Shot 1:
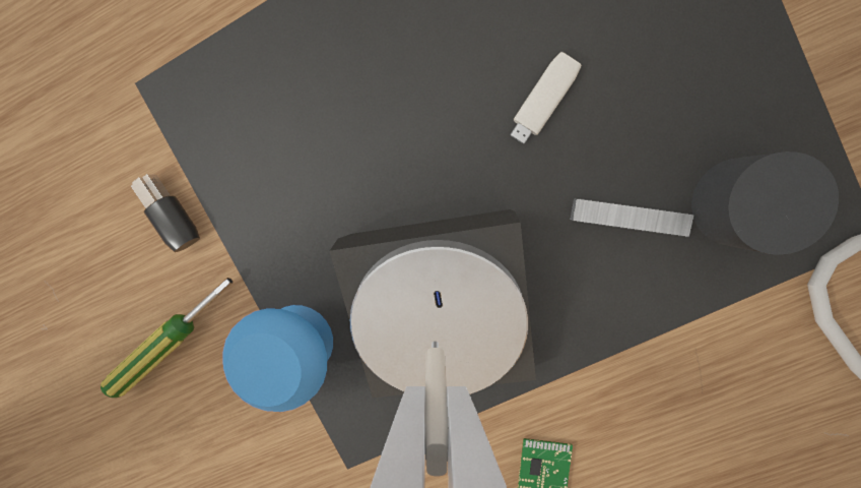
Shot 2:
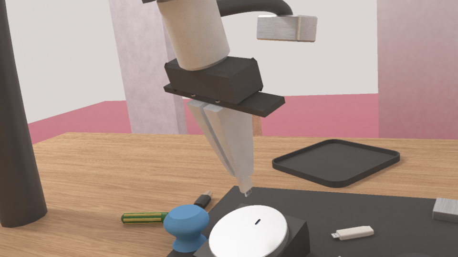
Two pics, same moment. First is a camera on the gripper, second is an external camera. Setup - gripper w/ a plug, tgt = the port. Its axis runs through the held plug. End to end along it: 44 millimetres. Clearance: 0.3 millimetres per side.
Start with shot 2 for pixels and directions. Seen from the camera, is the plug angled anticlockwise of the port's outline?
No
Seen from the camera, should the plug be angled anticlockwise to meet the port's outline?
Yes
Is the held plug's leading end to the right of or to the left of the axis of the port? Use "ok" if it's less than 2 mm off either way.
ok
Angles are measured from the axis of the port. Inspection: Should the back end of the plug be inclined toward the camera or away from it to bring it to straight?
The back end should be inclined 3° away from the camera.
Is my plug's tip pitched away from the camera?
Yes.
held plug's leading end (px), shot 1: [435, 350]
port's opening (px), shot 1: [438, 299]
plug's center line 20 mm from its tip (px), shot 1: [435, 391]
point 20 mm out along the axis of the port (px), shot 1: [436, 325]
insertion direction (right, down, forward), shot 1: [0.04, -0.38, 0.92]
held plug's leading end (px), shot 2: [248, 194]
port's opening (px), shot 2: [257, 221]
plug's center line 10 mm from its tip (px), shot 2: [246, 186]
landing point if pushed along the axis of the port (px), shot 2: [257, 221]
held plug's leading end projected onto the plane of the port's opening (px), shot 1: [437, 299]
